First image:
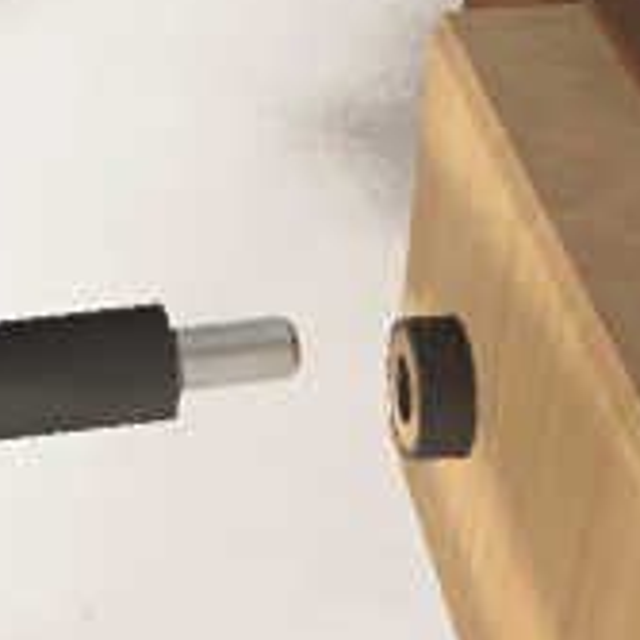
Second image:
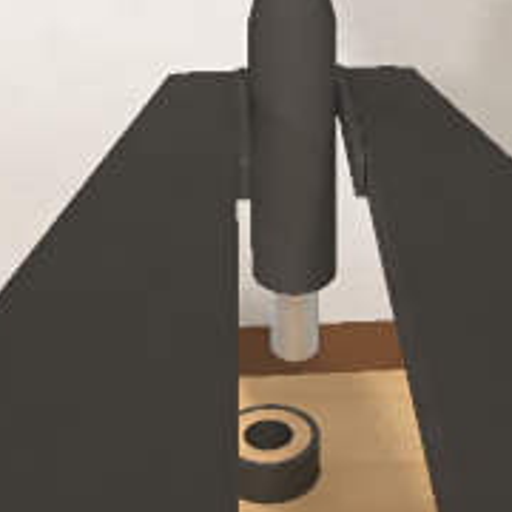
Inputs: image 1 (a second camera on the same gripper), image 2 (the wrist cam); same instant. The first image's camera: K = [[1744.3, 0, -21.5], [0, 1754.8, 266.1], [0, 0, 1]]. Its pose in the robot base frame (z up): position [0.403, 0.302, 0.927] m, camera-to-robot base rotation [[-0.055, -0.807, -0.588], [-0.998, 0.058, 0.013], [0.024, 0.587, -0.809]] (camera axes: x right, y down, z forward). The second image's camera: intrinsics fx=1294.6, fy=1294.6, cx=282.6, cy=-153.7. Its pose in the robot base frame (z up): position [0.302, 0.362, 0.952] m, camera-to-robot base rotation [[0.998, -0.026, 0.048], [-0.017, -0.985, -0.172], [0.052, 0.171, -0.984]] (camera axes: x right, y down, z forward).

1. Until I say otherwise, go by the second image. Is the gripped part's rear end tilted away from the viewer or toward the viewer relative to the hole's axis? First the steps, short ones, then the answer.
Tip at (295, 351)
30 mm back along its center line: (293, 120)
If it were straight, that would be at (290, 109)
The difference has a component of 9.4 px toward the viewer
At about 3.34 px/mm, that's 9.4 / 3.34 = 2.8 mm
Its rear end leans asin(2.8 / 30) = 5° that way, so its tip points away from the viewer
Final answer: toward

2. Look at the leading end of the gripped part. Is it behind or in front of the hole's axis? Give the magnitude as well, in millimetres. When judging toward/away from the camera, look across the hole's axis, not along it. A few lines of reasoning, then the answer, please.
The second image: tip at (295, 351), hole at (268, 435)
The first image: tip at (294, 346), hole at (404, 389)
Let g be the gap along the axis, d the offset away from the second image's camera, and s the offset to the right in the second image
s ≈ 3.3 mm
In the second image it looks 8.9 mm out along the axis: 0.83 g + 0.56 d - 0.01 s = 8.9
In the first image it looks -4.1 mm across the axis (down is positive): -0.68 d - 0.73 s = -4.1
Solving: g = 9.1 mm, d = 2.5 mm
Final answer: 2.5 mm behind
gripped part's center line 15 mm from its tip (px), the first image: (120, 366)
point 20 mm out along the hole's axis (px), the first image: (168, 403)
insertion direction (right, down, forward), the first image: [1.00, -0.06, -0.01]
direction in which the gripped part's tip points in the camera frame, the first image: [0.99, -0.11, 0.06]
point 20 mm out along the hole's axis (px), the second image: (265, 276)
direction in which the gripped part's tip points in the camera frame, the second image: [0.01, 0.96, 0.26]
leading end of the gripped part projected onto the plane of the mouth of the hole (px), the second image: (296, 421)
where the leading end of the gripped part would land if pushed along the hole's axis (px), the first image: (401, 340)

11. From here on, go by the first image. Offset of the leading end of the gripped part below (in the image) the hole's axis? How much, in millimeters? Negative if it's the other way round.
-4.1

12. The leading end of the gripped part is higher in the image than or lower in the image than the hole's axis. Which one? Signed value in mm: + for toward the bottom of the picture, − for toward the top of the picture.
-4.1
